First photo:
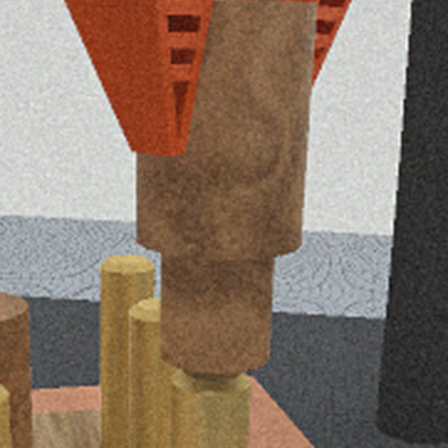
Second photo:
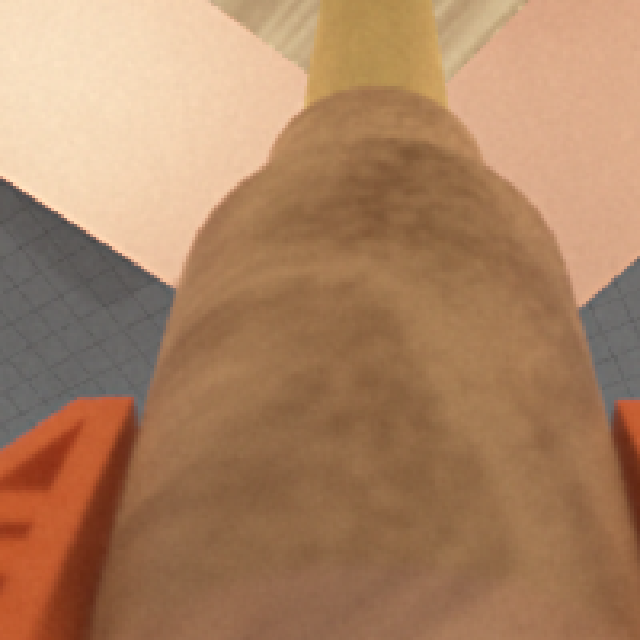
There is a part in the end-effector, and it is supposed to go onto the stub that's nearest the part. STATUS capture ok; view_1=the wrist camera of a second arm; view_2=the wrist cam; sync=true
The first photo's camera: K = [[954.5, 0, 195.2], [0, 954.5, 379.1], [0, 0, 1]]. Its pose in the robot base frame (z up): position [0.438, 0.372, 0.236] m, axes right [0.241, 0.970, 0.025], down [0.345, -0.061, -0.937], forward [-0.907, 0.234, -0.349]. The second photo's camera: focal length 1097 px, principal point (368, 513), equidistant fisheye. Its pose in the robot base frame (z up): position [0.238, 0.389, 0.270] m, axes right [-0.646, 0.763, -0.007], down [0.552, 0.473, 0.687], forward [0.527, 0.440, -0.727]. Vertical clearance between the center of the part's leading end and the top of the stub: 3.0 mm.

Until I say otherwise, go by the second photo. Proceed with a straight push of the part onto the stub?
Yes. It's lined up and straight, so push it straight on.
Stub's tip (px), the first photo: (211, 370)
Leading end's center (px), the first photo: (214, 355)
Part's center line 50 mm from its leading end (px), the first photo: (224, 80)
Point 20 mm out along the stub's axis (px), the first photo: (215, 267)
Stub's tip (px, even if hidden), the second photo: (375, 169)
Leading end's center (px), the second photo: (375, 187)
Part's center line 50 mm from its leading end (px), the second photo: (373, 586)
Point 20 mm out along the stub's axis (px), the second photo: (375, 276)
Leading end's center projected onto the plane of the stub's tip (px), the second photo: (375, 173)
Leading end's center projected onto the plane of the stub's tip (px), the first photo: (213, 370)
